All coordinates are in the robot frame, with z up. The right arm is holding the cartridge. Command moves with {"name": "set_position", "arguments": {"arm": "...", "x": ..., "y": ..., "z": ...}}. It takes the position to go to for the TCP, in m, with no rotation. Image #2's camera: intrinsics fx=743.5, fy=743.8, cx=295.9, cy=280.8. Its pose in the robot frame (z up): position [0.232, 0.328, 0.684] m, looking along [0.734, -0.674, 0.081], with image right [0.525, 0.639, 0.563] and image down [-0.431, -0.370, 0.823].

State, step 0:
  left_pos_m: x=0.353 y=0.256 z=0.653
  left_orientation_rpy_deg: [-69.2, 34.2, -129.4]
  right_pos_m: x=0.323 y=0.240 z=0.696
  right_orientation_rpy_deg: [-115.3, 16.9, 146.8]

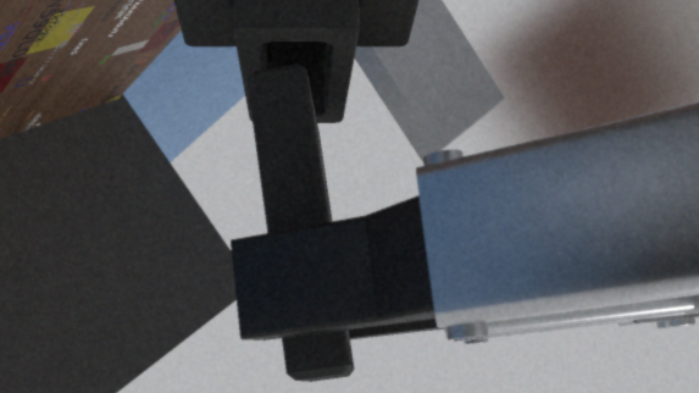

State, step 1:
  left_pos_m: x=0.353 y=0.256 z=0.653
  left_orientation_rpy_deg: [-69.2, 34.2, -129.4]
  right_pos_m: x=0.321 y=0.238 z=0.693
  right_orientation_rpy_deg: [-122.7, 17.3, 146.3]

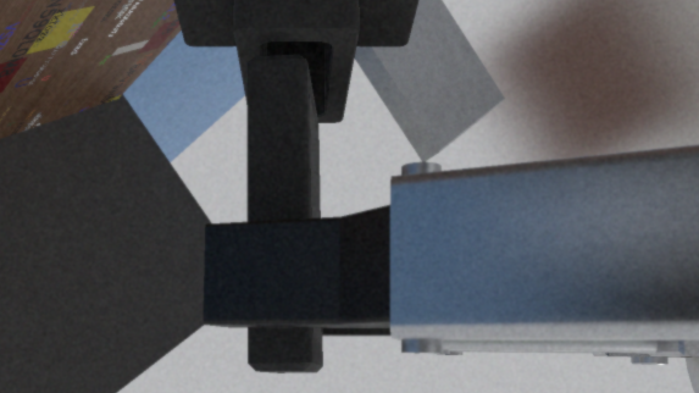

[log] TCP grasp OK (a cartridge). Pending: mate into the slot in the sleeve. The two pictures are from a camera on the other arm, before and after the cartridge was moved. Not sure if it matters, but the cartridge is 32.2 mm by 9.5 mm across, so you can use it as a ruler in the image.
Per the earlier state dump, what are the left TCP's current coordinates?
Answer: x=0.353 y=0.256 z=0.653
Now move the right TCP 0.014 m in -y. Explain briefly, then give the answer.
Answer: Now at x=0.321 y=0.238 z=0.693
Move by x=0.000 y=-0.014 z=0.000
x: 0.321 + 0.000 = 0.321
y: 0.238 - 0.014 = 0.224
z: 0.693 + 0.000 = 0.693
Answer: {"name": "set_position", "arguments": {"arm": "right", "x": 0.321, "y": 0.224, "z": 0.693}}
